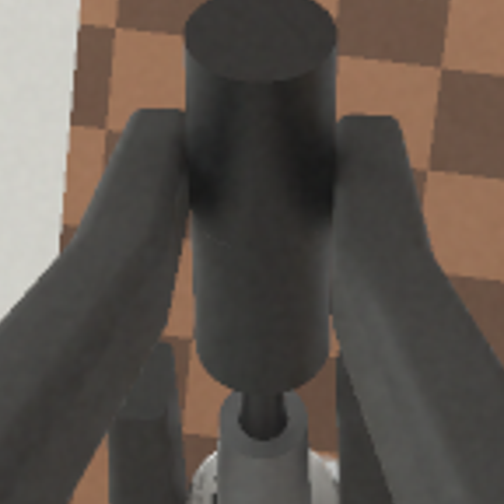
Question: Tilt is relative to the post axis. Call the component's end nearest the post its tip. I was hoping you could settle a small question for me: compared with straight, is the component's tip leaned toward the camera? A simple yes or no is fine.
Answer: Yes
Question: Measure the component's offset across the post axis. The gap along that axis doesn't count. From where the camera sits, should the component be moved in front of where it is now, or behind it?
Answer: behind
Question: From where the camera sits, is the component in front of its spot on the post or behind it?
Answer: in front
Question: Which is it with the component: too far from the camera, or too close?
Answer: Too close to the camera, 2.4 mm.
